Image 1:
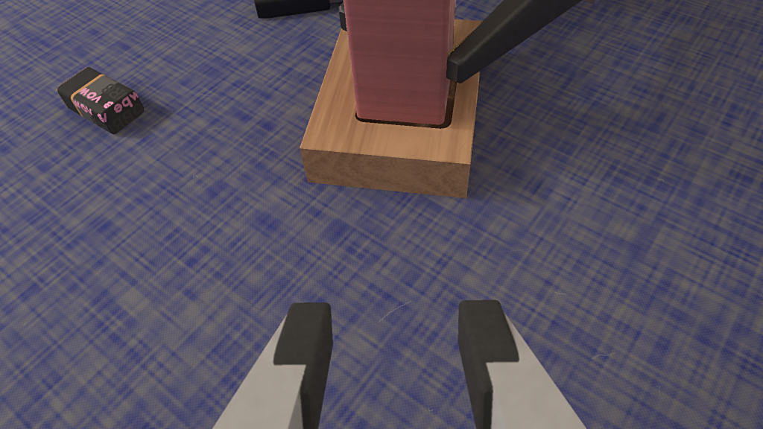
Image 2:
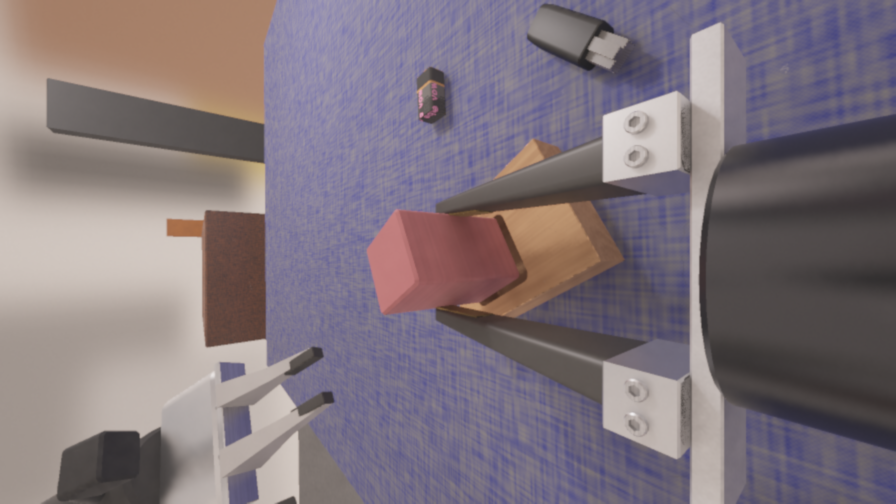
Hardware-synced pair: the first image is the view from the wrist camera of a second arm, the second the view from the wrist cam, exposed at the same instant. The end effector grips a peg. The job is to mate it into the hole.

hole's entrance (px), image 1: (408, 92)
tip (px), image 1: (405, 94)
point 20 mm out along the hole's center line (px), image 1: (407, 53)
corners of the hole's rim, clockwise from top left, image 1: (370, 59), (459, 65), (450, 129), (353, 121)
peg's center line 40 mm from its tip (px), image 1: (403, 10)
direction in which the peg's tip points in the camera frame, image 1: [0.05, 0.60, 0.80]
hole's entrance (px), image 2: (490, 261)
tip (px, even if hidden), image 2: (487, 261)
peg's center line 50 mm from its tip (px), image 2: (409, 263)
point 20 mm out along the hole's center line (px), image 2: (462, 262)
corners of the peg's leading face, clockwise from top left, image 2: (461, 250), (495, 219), (519, 275), (479, 300)
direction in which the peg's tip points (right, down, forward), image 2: [0.79, 0.00, 0.61]
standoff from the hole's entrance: 0.5 mm
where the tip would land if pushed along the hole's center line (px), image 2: (488, 261)
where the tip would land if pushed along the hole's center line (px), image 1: (405, 94)

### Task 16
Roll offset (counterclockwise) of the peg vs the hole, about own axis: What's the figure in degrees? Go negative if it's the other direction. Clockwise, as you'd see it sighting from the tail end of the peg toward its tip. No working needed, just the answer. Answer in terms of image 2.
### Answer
0.0

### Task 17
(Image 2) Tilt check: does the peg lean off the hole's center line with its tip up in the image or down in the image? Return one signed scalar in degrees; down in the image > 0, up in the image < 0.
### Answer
0.1

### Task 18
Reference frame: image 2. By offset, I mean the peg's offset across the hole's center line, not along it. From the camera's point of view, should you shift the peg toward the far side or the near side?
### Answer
The near side

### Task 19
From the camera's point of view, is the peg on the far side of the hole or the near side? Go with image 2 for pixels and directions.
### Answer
The far side

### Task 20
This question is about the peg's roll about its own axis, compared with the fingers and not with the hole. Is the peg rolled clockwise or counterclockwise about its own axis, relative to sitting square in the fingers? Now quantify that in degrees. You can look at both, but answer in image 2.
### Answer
counterclockwise, 29.5°

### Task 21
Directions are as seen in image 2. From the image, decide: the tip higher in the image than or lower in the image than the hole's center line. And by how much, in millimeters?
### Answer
0.0 mm

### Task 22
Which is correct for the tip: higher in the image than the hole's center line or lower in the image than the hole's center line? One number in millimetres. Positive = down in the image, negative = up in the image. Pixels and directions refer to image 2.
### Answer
0.0

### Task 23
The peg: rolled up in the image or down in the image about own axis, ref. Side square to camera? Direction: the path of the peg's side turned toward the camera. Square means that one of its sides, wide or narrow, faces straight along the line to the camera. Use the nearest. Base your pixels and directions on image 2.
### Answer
up
